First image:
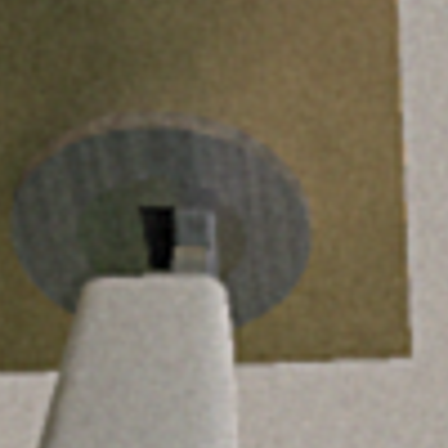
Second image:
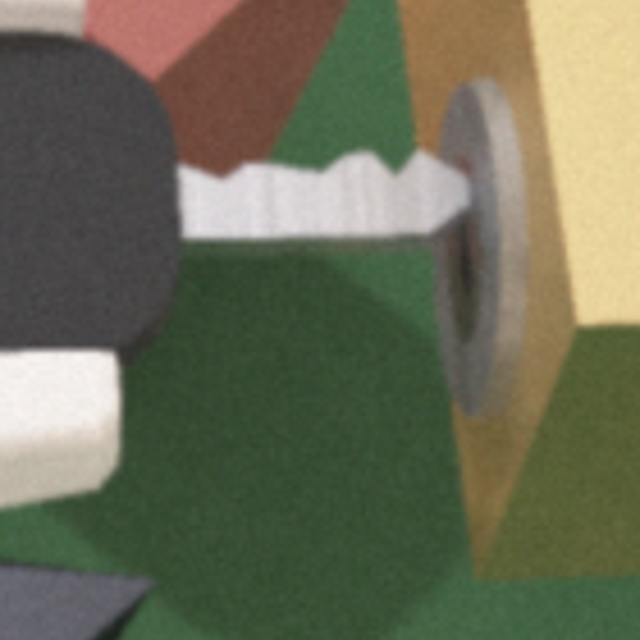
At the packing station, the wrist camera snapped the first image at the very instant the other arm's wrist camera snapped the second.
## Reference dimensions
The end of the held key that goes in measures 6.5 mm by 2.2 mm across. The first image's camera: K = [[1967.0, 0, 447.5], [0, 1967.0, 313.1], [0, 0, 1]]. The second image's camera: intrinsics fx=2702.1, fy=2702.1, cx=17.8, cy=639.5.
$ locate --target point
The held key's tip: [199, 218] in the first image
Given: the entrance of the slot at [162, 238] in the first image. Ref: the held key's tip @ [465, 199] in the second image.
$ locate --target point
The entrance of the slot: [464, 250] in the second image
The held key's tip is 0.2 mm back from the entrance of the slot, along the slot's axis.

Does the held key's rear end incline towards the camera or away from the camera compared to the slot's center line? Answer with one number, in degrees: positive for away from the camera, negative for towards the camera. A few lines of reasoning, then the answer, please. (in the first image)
Leading end at [199, 218]
10 mm back along its center line: [192, 316]
If it were straight, that would be at [192, 318]
The difference has a component of 2.0 px towards the camera
At about 9.72 px/mm, that's 2.0 / 9.72 = 0.2 mm
Its rear end leans asin(0.2 / 10) = 1° that way, so its leading end points away from the camera
Answer: -1
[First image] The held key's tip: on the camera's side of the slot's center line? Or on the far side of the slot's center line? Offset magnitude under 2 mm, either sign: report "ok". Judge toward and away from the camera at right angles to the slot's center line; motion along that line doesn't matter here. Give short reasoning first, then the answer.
The first image: leading end at [199, 218], slot at [162, 238]
The second image: leading end at [465, 199], slot at [464, 250]
Let g be the gap along the axis, d the offset away from the first image's camera, and s the offset to the right in the first image
s ≈ 2.6 mm
In the first image it looks -1.7 mm out along the axis: 0.71 g + 0.71 d - 0.01 s = -1.7
In the second image it looks -0.1 mm out along the axis: 0.98 g - 0.07 d - 0.18 s = -0.1
Solving: g = 0.2 mm, d = -2.6 mm
Answer: camera's side
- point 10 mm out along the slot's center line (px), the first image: [153, 338]
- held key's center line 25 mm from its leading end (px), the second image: [85, 207]
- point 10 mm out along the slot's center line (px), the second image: [314, 256]
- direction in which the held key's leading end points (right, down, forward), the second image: [1.00, -0.02, 0.03]
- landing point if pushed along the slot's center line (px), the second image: [468, 199]
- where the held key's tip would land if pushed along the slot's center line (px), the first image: [199, 216]
